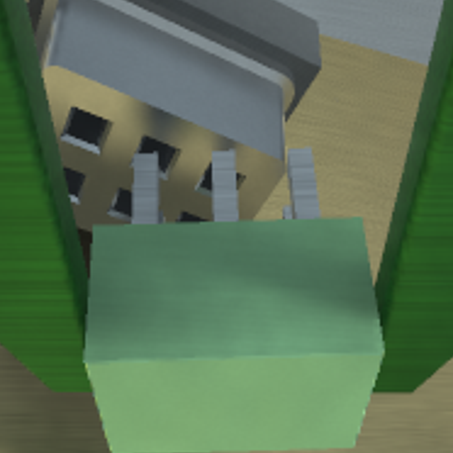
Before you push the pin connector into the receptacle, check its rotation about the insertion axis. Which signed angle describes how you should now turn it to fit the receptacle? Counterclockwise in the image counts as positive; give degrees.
-26°
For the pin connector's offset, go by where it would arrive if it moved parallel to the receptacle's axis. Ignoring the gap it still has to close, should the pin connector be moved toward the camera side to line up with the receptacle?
No
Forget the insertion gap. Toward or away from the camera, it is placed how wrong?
Too much toward the camera
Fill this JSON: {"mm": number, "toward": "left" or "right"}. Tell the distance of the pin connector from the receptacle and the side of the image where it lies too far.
{"mm": 13.6, "toward": "right"}
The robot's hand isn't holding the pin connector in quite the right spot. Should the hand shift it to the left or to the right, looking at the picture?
It should shift it to the left.
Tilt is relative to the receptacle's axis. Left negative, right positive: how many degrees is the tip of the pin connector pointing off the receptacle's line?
-3°
